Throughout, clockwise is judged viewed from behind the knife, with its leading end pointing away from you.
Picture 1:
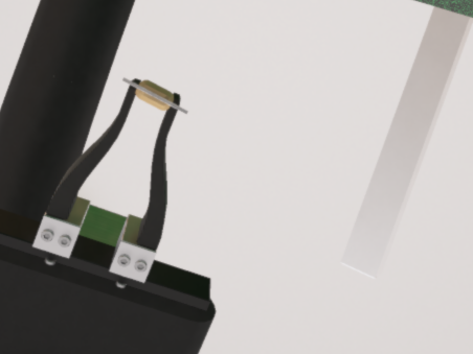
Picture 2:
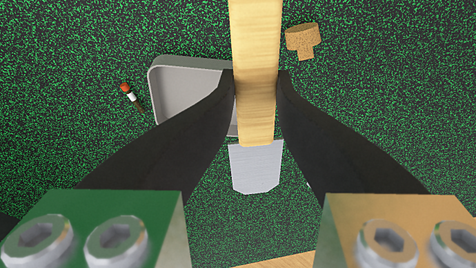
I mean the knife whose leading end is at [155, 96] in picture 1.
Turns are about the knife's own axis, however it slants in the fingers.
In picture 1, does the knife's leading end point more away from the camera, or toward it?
Toward
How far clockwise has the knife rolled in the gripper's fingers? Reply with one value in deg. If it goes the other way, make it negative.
-8
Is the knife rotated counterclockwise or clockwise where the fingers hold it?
Counterclockwise
